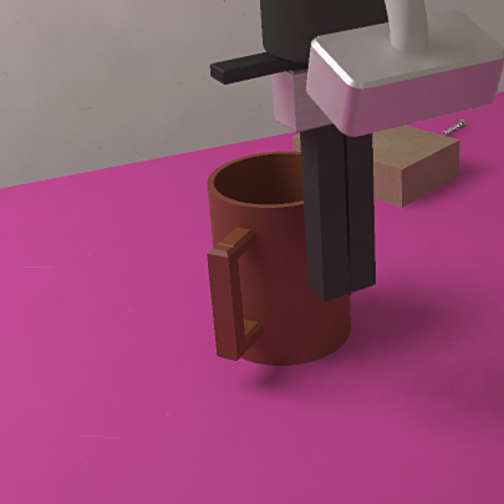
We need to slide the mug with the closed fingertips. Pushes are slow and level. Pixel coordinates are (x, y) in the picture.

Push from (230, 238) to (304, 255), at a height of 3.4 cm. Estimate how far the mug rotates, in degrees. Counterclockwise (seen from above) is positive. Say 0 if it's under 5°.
-28
